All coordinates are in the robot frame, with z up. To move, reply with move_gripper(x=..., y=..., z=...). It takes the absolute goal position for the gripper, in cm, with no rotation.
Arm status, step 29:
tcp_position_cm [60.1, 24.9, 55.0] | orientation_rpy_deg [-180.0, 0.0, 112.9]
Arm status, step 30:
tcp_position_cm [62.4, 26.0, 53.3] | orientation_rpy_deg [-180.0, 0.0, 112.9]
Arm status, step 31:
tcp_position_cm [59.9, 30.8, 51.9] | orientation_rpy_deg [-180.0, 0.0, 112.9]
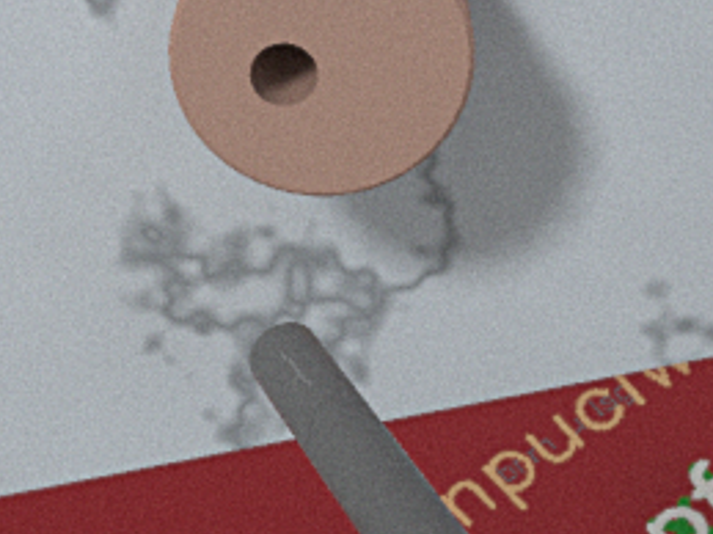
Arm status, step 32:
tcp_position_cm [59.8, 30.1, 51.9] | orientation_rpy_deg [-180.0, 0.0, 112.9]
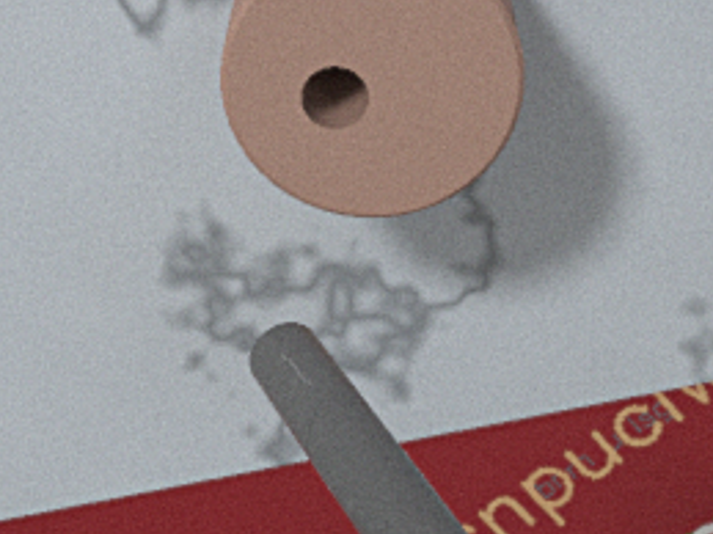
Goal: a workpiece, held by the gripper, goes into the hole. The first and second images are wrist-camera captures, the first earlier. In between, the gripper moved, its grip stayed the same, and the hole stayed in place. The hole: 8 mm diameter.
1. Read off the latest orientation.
[-180.0, 0.0, 112.9]

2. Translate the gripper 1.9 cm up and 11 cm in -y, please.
move_gripper(x=59.8, y=19.1, z=53.8)
